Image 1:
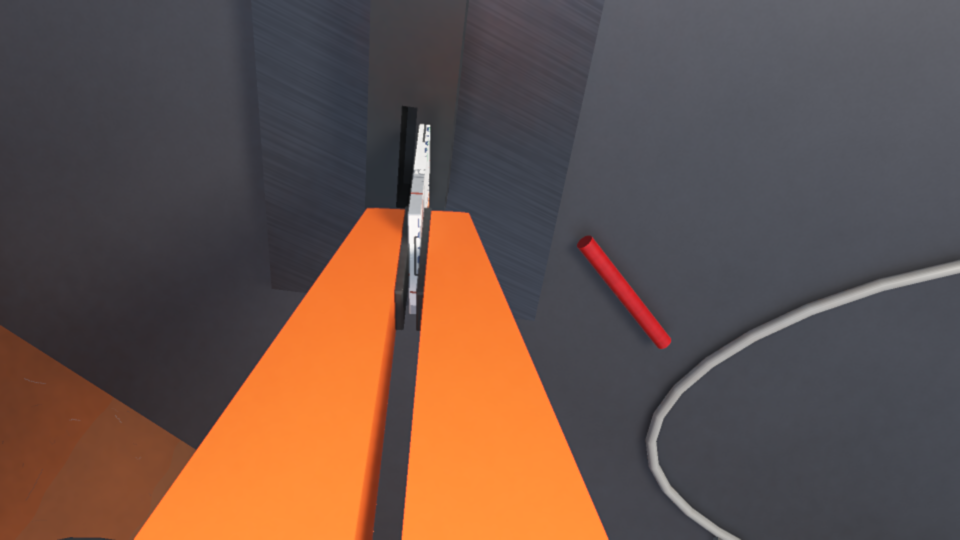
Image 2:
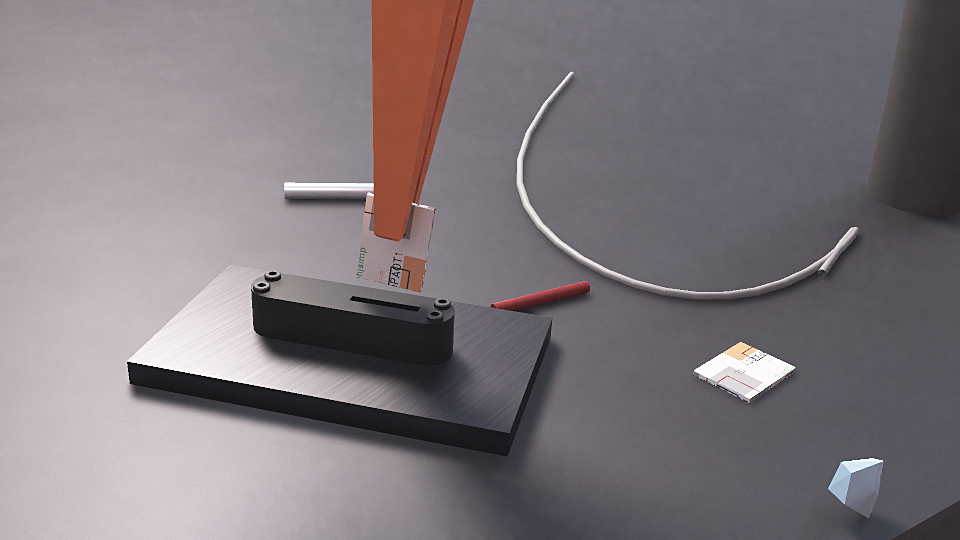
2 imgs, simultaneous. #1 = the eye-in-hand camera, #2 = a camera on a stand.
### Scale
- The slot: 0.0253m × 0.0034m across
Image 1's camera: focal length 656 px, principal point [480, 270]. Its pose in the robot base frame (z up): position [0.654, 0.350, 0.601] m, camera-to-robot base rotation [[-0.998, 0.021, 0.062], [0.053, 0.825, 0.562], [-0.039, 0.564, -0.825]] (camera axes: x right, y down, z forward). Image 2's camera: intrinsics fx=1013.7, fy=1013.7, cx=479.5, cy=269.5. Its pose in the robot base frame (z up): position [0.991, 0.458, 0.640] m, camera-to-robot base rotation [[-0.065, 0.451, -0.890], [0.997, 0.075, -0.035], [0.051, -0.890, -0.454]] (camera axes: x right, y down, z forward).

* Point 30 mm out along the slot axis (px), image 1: [385, 227]
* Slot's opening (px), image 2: [384, 303]
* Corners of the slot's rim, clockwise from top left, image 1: [401, 105], [417, 107], [410, 209], [395, 207]
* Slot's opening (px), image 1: [406, 160]
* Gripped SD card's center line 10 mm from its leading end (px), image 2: [392, 258]
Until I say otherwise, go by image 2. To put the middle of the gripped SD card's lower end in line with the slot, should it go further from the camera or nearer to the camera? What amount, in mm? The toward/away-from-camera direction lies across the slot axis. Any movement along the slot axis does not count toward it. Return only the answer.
5 mm nearer
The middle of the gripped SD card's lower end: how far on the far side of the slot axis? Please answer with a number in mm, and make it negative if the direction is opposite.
5
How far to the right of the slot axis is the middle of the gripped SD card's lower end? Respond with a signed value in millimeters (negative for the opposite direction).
1
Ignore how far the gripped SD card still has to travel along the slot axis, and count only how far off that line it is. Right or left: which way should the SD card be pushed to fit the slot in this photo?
It should be pushed to the left.
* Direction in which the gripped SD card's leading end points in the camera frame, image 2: [-0.17, 0.89, 0.42]
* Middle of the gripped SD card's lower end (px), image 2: [388, 283]
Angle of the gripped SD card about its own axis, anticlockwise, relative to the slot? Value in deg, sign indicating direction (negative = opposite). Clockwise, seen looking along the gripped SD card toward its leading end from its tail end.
3
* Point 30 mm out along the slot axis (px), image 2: [385, 226]
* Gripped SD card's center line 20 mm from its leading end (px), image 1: [418, 228]
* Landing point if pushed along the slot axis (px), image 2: [388, 297]
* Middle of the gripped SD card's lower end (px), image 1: [424, 173]
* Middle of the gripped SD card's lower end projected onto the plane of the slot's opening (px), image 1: [427, 162]
